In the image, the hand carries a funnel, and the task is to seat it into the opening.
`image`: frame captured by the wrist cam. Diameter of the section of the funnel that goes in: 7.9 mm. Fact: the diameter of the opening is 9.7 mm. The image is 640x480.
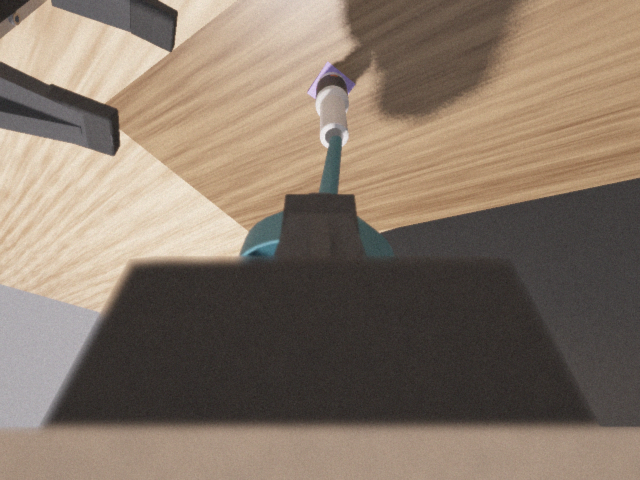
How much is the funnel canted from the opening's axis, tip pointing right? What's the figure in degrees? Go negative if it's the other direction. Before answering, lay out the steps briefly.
Tip at (335, 141)
30 mm back along its center line: (330, 180)
If it were straight, that would be at (338, 180)
The difference has a component of 8.3 px left
At about 2.42 px/mm, that's 8.3 / 2.42 = 3.4 mm
Its tail end leans asin(3.4 / 30) = 7° that way, so its tip points right
Answer: 7

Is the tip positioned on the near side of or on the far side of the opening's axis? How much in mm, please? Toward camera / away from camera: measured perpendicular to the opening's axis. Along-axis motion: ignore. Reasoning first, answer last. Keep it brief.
Tip at (335, 141), opening at (334, 136)
Gap along the axis ≈ 8.2 mm
Pushed straight in, it lands at (335, 132)
Its miss has a component of 4.1 px to the near side
Scale that way ≈ 1.84 px/mm
Offset = 4.1 / 1.84 = 2.2 mm
Answer: Near side, 2.2 mm

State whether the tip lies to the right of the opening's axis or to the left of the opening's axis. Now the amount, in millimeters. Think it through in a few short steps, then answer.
Tip at (335, 141), opening at (334, 136)
Gap along the axis ≈ 8.2 mm
Pushed straight in, it lands at (335, 132)
Its miss has a component of 1.3 px right
Scale that way ≈ 1.99 px/mm
Offset = 1.3 / 1.99 = 0.7 mm
Answer: Right, 0.7 mm
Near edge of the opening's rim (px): (333, 127)
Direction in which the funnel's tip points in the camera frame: [0.12, -0.76, 0.64]
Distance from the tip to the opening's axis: 2.3 mm
